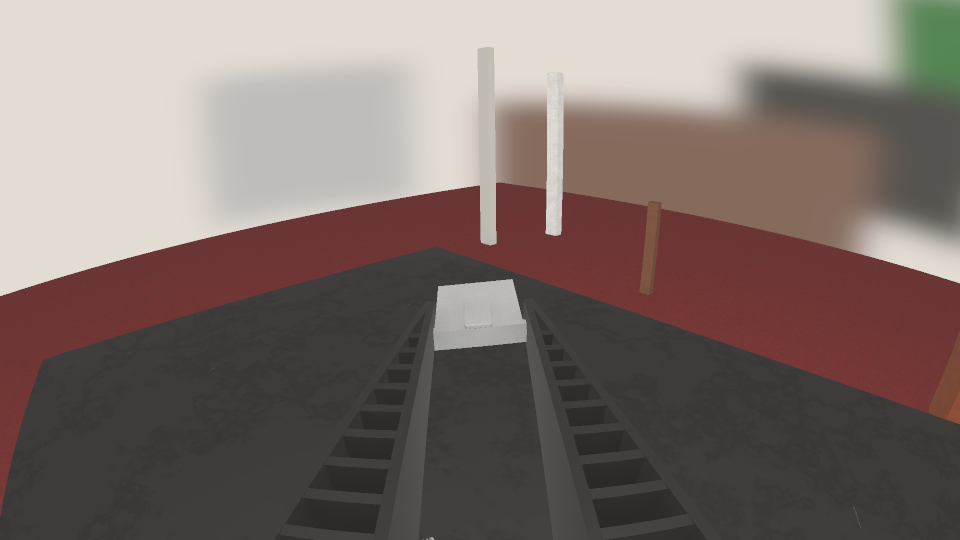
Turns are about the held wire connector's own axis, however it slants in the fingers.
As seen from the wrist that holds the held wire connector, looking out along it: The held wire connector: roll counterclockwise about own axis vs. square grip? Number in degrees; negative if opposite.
4

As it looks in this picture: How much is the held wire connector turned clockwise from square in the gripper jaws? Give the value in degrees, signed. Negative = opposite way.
-4

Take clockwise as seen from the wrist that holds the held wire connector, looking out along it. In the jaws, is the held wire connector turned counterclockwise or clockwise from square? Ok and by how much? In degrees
counterclockwise, 4°
